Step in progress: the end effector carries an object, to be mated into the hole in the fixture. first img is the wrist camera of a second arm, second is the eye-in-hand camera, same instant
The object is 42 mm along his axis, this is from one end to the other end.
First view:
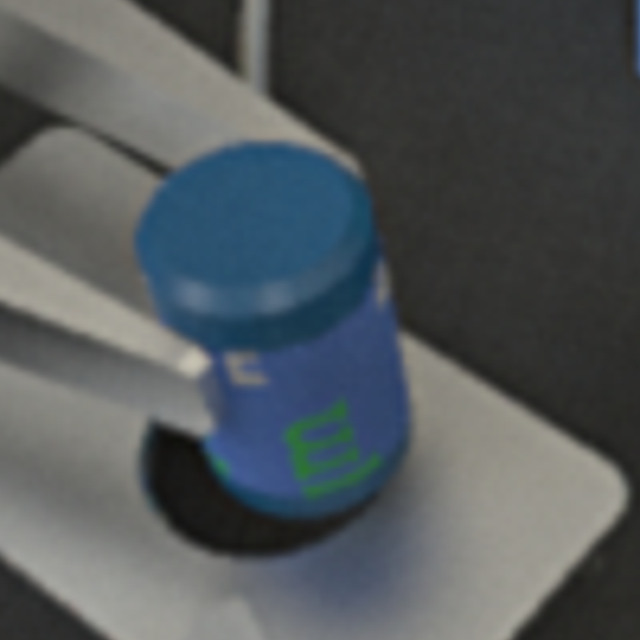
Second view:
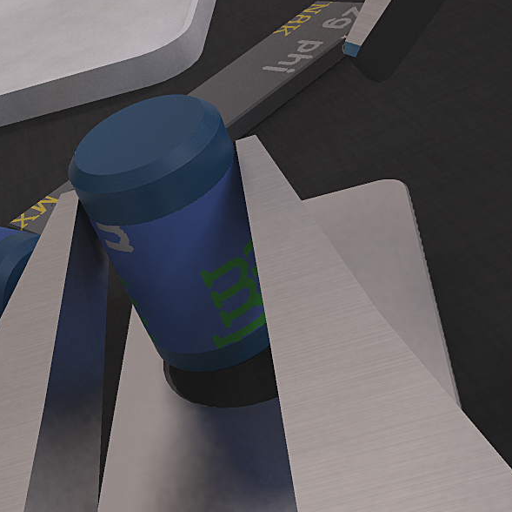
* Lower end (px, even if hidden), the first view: (314, 439)
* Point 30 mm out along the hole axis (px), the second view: (196, 196)
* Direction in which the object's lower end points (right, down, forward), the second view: [0.37, 0.80, 0.47]
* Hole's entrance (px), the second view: (253, 339)
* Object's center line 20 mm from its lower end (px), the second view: (187, 238)
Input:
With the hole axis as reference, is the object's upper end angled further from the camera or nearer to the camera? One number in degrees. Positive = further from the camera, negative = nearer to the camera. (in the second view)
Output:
-2
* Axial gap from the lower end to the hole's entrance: 1 mm
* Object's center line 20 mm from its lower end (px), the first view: (286, 339)
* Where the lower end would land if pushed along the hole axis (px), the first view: (315, 442)
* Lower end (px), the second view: (227, 326)
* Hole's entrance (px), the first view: (265, 448)
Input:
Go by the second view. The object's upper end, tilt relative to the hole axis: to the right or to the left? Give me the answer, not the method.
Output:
Left
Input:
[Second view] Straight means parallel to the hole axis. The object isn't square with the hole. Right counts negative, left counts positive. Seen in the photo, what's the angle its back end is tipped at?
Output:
2°
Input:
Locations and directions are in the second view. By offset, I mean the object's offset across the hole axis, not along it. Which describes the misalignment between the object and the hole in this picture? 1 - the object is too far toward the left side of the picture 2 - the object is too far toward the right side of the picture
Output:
1
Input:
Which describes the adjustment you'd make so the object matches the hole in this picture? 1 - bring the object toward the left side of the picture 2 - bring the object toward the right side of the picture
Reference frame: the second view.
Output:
2
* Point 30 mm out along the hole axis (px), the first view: (219, 303)
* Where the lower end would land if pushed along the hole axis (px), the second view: (228, 329)
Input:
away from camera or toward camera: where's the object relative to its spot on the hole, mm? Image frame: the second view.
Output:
away from camera, 5 mm
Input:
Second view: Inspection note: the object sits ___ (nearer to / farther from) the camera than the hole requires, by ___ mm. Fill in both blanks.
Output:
Farther from, 5 mm
